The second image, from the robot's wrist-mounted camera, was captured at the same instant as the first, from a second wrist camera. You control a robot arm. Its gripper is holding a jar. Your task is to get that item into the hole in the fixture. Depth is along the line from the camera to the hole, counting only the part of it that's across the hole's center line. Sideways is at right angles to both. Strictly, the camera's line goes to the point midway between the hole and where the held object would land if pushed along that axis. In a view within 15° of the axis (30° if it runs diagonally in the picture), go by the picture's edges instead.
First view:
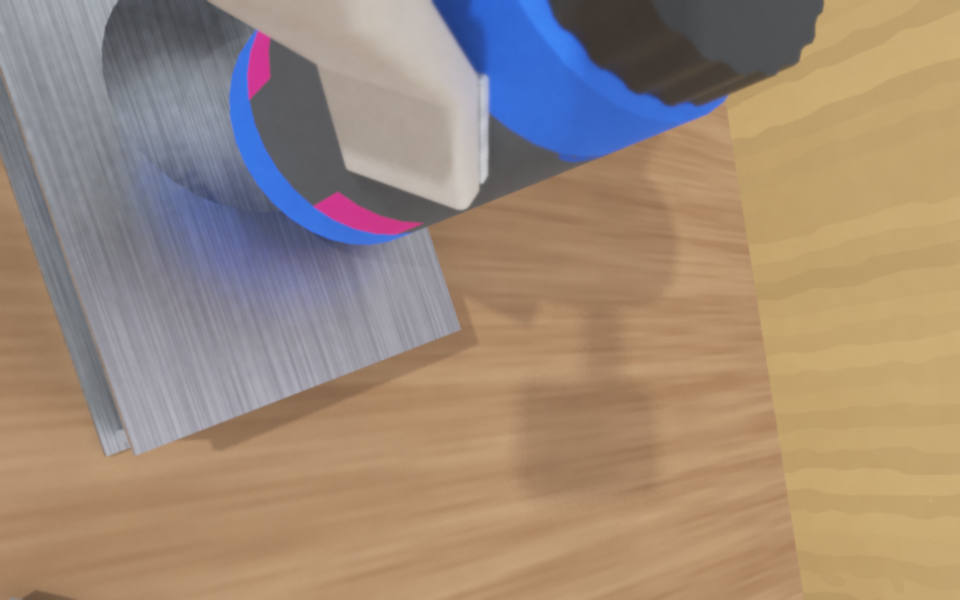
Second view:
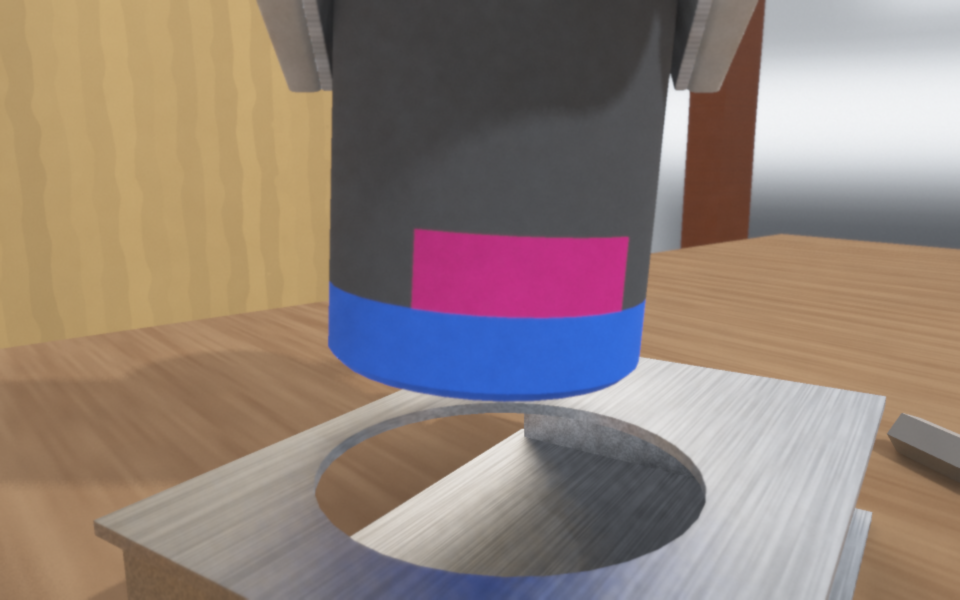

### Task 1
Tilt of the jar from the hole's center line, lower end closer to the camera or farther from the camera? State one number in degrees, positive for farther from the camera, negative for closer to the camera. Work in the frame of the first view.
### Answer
+3

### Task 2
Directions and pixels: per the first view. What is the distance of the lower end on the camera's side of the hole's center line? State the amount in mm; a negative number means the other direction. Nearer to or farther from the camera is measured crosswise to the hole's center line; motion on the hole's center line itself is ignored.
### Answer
-5.8

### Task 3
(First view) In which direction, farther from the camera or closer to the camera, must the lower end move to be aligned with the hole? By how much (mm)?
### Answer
Closer, 5.8 mm
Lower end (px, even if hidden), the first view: [348, 128]
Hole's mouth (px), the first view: [244, 86]
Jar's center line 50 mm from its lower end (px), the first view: [458, 48]
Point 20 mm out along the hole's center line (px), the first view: [275, 52]
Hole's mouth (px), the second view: [508, 467]
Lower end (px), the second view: [482, 352]
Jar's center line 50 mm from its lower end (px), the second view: [498, 98]
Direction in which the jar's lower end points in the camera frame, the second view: [-0.06, 0.98, 0.20]
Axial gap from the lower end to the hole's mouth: 13.7 mm
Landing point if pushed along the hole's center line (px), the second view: [482, 416]
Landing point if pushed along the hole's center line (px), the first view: [324, 146]
